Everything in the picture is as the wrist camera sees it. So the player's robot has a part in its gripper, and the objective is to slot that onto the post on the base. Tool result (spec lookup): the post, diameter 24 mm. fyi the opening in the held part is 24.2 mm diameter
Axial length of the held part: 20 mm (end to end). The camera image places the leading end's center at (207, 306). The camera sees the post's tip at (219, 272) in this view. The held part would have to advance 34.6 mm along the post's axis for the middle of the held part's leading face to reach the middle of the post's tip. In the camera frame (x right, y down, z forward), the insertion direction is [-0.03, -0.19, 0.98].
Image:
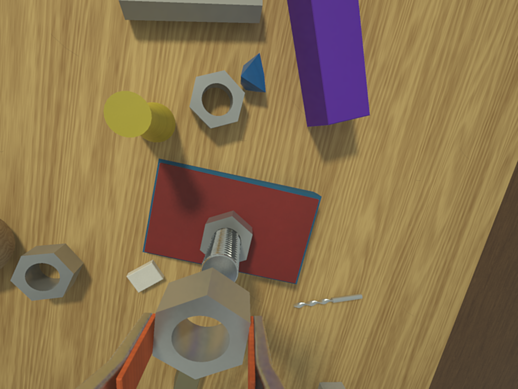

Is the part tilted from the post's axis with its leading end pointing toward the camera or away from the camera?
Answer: toward
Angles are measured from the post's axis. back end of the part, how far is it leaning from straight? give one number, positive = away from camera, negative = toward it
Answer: +6.8°
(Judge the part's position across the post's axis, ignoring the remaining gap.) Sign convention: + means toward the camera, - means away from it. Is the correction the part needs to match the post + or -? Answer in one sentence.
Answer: The correction is +.
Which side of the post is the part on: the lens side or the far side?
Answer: the far side
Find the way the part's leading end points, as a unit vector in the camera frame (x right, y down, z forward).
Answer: [-0.04, -0.31, 0.95]
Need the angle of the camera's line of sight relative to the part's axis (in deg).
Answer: 39.5°
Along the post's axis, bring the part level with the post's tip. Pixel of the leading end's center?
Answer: (215, 274)
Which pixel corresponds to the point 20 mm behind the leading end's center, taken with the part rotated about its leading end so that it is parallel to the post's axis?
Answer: (200, 333)
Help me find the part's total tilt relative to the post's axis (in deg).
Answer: 7.1°
